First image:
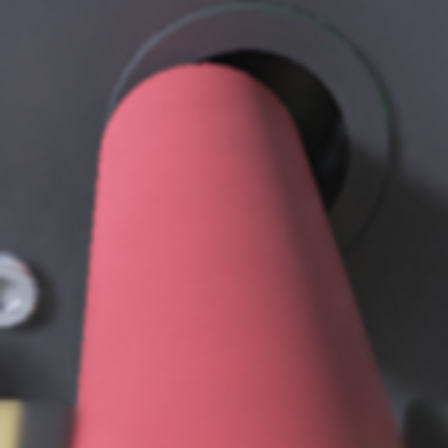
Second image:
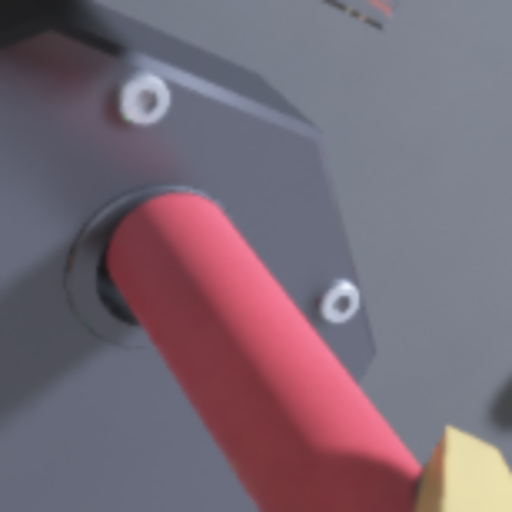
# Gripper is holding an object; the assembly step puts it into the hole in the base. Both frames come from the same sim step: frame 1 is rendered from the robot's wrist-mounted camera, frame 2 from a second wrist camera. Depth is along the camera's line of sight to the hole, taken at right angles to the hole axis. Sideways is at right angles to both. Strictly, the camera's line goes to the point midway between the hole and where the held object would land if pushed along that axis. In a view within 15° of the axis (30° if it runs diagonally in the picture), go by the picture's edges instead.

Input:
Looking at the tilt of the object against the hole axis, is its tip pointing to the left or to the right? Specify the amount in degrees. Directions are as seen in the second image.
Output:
2.2 deg right

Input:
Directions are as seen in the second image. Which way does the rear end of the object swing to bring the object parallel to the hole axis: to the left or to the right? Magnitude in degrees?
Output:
2.2 deg right

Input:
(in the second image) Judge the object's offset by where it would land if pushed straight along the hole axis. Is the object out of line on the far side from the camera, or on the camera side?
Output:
On the camera side, 2.4 mm.

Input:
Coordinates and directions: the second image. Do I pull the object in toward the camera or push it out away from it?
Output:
Push it out away from the camera, 2.4 mm.

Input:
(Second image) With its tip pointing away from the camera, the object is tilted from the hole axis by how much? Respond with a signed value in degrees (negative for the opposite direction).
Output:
-1.3

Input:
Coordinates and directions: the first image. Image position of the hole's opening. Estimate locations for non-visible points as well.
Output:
(247, 152)

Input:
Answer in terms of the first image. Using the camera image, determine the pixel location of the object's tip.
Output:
(201, 166)

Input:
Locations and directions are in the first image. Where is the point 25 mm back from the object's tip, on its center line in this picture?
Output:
(213, 261)

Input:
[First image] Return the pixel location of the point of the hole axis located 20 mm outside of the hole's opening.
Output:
(249, 222)

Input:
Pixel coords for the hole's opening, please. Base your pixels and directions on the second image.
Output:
(158, 271)

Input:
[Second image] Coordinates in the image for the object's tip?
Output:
(170, 250)

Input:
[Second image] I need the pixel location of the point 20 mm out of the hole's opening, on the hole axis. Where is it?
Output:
(223, 354)

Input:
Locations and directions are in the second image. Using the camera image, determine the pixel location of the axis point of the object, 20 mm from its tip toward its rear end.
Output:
(233, 340)

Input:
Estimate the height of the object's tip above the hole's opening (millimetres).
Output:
1.6

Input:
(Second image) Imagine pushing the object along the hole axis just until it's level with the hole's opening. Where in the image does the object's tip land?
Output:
(165, 244)

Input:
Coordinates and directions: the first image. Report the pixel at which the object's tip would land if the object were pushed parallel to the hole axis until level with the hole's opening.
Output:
(202, 161)

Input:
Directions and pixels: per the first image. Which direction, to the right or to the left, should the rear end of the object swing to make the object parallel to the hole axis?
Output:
left

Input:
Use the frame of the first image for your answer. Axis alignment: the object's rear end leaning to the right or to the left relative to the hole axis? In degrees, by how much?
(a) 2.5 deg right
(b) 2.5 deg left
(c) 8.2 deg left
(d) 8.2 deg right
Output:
a

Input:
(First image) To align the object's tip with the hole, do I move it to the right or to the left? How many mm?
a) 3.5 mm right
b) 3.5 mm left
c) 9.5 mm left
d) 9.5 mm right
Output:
a

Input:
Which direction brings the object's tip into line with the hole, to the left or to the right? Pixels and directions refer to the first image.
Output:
right
